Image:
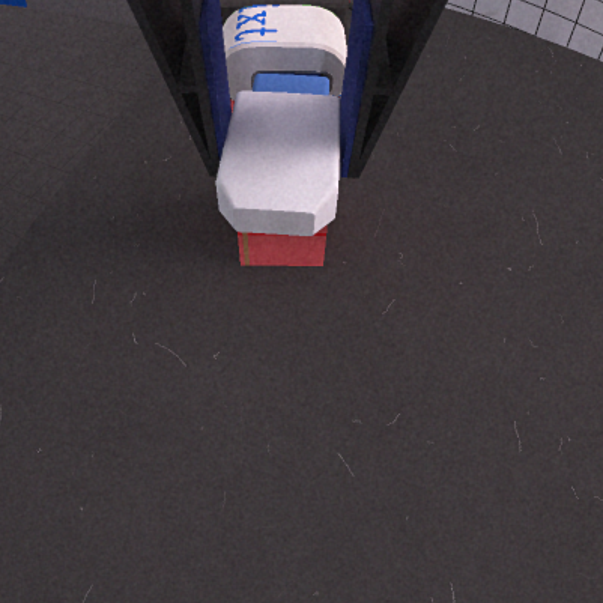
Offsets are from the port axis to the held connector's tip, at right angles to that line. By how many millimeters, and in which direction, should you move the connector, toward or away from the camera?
2.6 mm away from the camera
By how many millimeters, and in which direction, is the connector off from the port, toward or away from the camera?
2.6 mm toward the camera
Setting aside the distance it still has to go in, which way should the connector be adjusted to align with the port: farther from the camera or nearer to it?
Farther
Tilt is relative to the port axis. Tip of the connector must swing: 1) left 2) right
1
